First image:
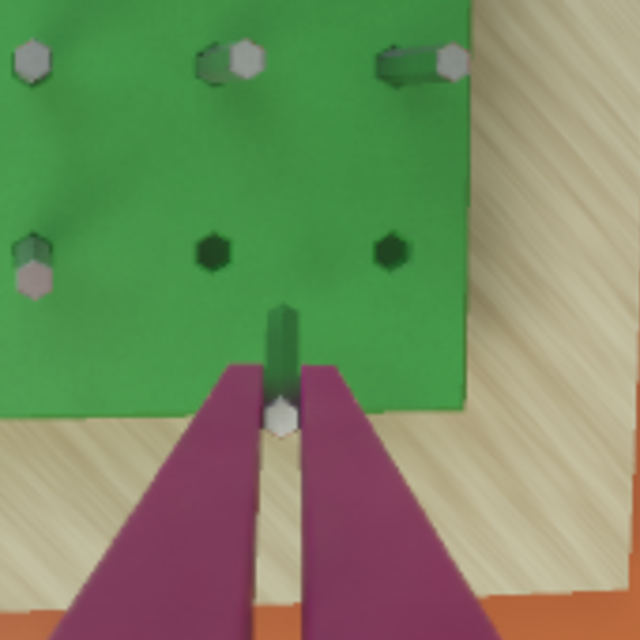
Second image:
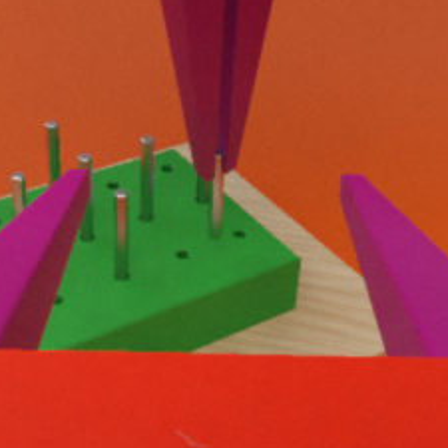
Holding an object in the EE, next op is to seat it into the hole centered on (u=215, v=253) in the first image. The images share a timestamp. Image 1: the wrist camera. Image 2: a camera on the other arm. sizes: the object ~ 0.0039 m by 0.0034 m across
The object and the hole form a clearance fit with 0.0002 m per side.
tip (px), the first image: (283, 320)
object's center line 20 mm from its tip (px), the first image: (282, 376)
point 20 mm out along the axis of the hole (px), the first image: (236, 270)
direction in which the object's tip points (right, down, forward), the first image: [0.01, -0.31, 0.95]
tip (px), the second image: (215, 235)
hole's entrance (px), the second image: (182, 254)
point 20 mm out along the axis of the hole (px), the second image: (185, 196)
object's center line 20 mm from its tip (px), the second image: (216, 185)
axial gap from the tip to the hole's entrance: 8.4 mm
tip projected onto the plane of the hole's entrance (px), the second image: (213, 259)
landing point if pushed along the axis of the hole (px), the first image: (272, 310)

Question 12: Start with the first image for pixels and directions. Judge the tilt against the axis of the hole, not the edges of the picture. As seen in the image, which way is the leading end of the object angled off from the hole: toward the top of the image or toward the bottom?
top

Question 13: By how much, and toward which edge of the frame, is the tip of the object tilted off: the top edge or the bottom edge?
9° toward the top edge

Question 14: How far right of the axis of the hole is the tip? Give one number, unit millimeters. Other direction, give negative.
6.4

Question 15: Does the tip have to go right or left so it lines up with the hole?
left

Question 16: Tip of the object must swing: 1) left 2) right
1

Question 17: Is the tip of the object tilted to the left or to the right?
The tip is tilted to the right.

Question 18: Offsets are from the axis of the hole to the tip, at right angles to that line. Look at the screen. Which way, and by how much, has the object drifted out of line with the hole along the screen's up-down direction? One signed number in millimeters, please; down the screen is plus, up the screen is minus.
+6.5 mm

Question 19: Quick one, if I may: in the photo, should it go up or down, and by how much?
Up, 6.5 mm

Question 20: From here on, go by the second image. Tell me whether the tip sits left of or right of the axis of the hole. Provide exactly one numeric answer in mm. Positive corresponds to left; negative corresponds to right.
-9.0

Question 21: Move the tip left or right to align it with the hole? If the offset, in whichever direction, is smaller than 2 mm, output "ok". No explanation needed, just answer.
left

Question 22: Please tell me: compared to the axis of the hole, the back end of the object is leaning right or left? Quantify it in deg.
2 degrees left

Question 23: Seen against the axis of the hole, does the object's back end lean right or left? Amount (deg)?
2 degrees left
